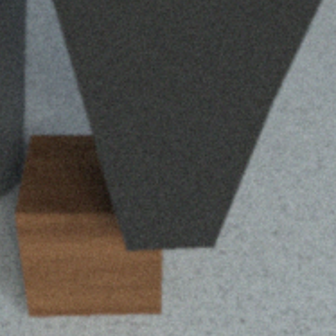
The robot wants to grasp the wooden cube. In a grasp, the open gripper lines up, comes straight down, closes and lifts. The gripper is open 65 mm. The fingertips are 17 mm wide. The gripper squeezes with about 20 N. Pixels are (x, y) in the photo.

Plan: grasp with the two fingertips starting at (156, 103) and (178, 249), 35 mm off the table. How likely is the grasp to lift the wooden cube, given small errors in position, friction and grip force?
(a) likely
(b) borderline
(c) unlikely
b
